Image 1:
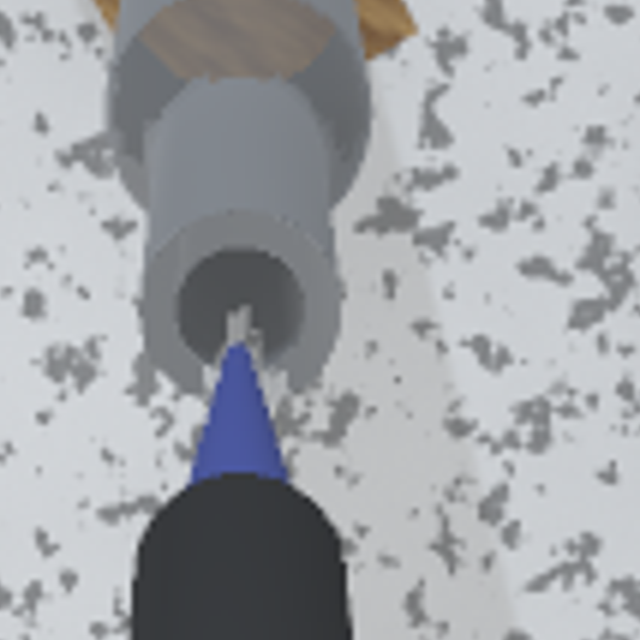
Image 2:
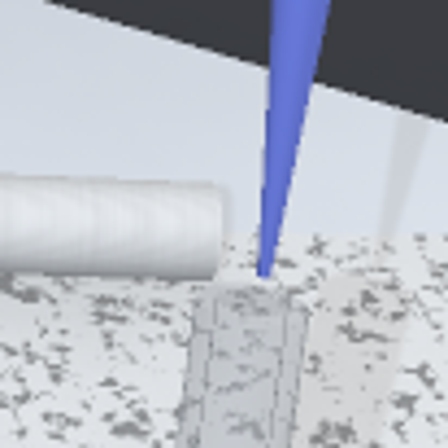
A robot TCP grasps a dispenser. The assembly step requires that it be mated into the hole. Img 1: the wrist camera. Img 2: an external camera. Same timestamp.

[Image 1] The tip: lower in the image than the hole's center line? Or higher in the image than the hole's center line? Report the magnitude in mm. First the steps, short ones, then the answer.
Tip at [237, 354], hole at [240, 311]
Gap along the axis ≈ 3.4 mm
Pushed straight in, it lands at [237, 343]
Its miss has a component of 32.3 px down in the image
Scale that way ≈ 12.21 px/mm
Offset = 32.3 / 12.21 = 2.6 mm
So: Lower, 2.6 mm
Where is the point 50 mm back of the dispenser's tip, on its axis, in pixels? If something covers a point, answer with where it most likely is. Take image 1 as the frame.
[239, 554]
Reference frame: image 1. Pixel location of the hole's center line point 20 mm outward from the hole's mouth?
[241, 379]
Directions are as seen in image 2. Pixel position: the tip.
[263, 276]
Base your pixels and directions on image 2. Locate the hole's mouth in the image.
[252, 303]
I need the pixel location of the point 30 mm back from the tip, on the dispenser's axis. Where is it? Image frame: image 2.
[291, 72]
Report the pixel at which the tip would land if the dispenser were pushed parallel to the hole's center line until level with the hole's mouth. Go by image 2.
[260, 298]
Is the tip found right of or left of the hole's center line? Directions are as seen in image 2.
Right
